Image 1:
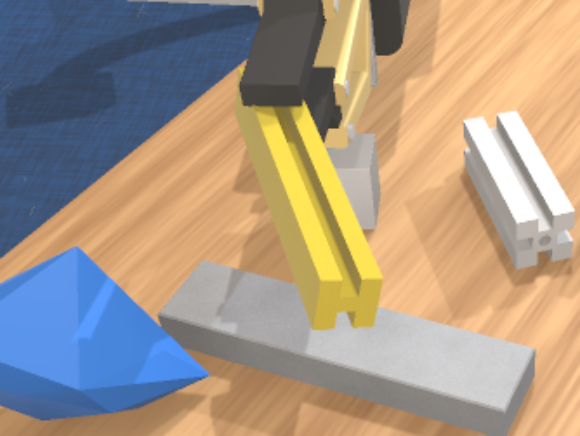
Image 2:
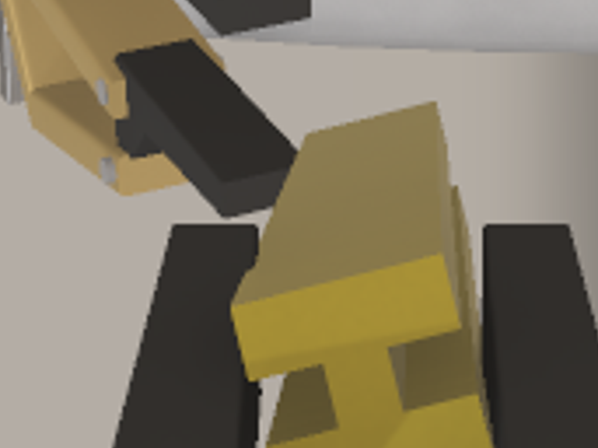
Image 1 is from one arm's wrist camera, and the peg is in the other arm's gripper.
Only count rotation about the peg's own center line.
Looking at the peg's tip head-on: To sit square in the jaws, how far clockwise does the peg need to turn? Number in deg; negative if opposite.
-14

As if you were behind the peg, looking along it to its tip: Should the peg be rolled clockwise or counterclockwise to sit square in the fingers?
clockwise

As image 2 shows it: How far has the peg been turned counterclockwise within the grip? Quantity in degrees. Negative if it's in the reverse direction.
14

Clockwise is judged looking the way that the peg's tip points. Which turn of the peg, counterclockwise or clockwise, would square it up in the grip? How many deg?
clockwise, 14°
